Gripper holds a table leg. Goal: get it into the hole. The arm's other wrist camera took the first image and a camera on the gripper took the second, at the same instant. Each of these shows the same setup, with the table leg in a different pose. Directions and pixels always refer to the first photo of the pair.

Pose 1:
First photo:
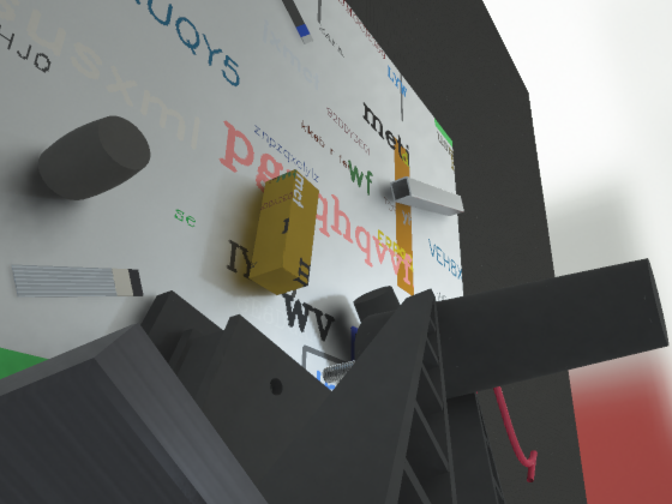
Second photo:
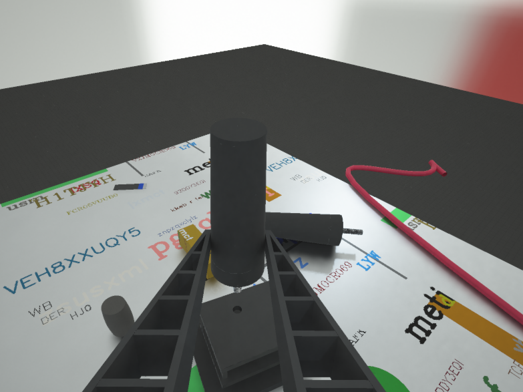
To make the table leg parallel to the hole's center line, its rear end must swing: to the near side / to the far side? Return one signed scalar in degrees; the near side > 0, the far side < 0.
0
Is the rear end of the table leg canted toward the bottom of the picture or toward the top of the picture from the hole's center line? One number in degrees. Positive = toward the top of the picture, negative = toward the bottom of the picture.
0
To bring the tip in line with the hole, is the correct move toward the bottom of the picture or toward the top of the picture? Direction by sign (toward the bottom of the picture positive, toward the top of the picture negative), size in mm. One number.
0.0
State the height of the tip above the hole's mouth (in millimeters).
23.3 mm

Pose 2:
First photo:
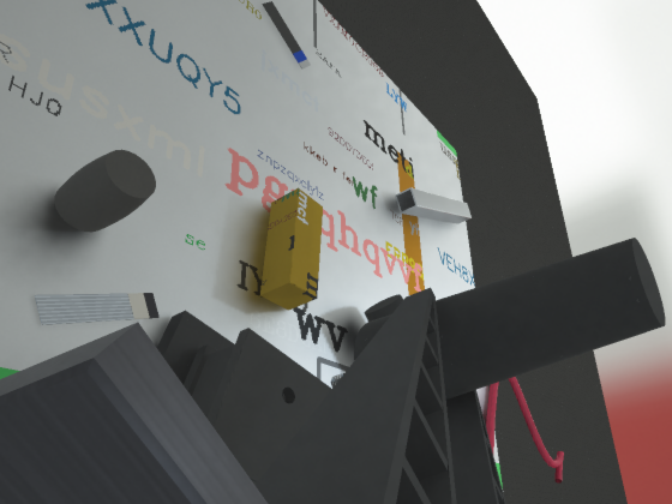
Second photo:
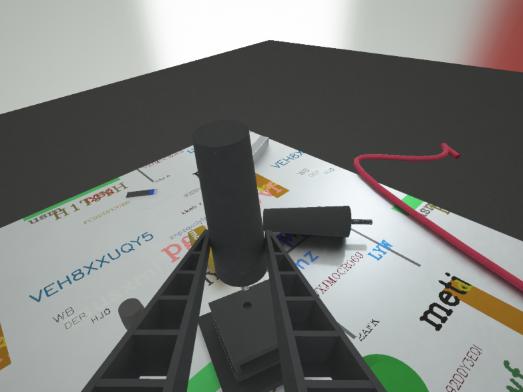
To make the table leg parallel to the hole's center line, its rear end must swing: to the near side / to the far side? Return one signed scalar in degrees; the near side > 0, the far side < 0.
-2
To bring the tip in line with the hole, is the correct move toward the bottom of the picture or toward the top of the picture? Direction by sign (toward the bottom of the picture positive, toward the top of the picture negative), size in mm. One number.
-1.3
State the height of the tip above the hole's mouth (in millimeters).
25.5 mm

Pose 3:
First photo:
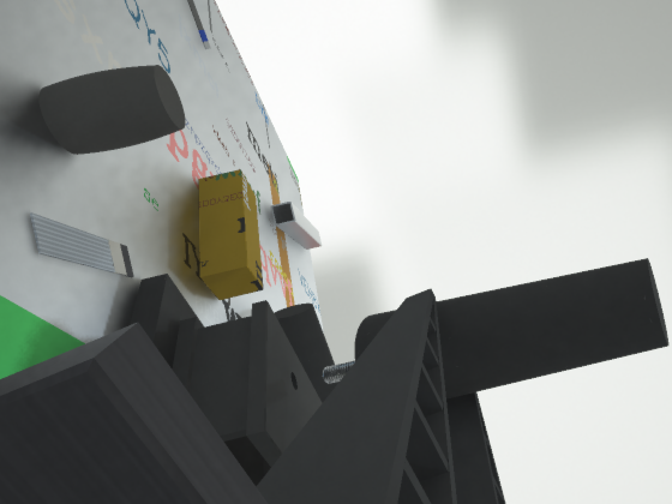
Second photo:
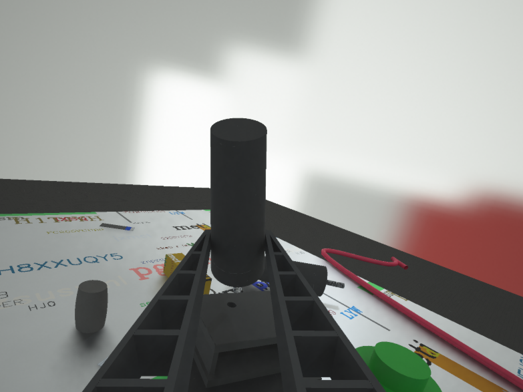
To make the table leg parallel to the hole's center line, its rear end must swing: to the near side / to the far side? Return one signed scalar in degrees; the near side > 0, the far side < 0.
-27
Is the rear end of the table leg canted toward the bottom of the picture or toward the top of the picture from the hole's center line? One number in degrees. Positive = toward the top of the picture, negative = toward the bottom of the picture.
-1
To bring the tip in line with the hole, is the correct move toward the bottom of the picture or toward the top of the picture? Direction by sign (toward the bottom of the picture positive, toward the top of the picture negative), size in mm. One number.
-0.8
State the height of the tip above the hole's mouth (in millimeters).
10.8 mm
